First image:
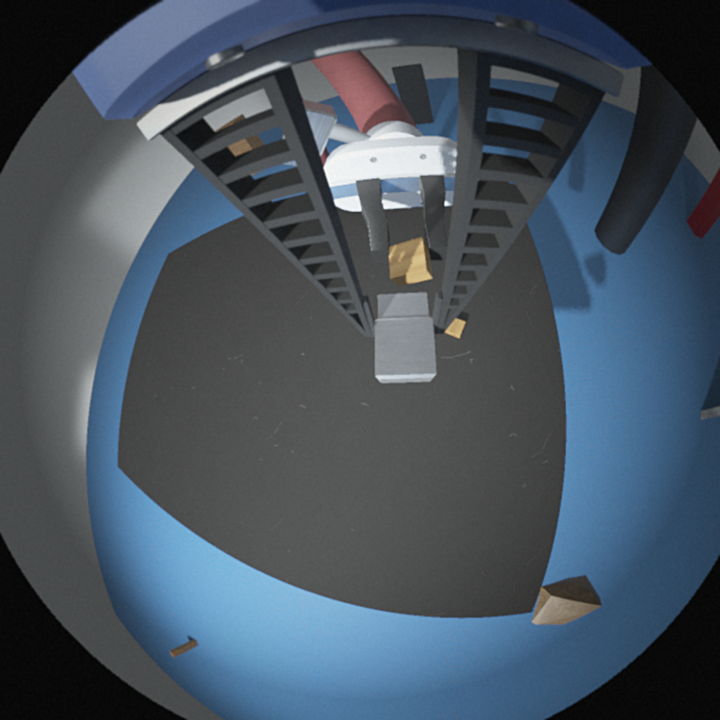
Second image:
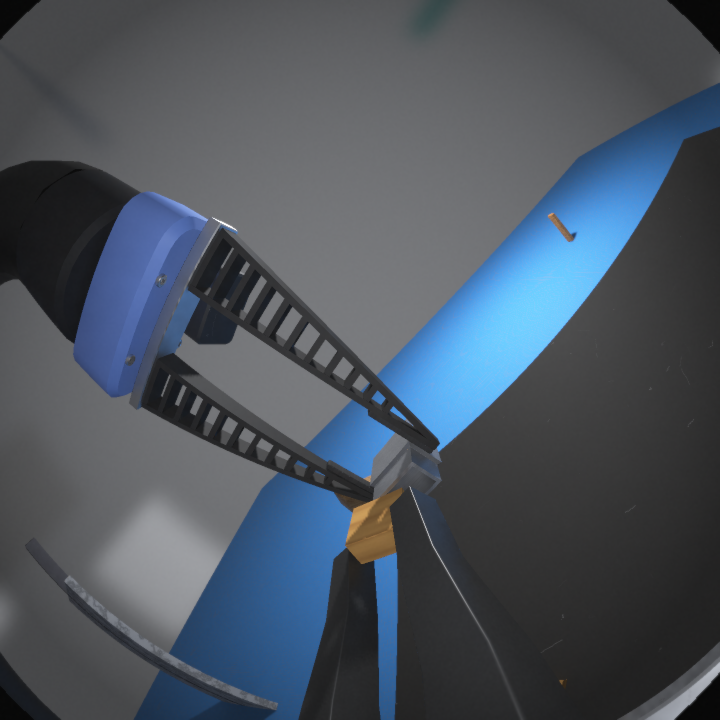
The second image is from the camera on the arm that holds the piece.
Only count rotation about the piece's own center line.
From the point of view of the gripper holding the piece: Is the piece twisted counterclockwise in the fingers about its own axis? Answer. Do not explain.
No
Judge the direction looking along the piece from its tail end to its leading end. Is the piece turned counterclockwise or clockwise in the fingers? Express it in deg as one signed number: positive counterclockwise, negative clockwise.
-23.1
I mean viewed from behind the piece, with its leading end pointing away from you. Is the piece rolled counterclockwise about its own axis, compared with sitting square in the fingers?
No
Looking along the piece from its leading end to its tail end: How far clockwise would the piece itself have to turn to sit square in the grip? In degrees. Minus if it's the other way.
23.1
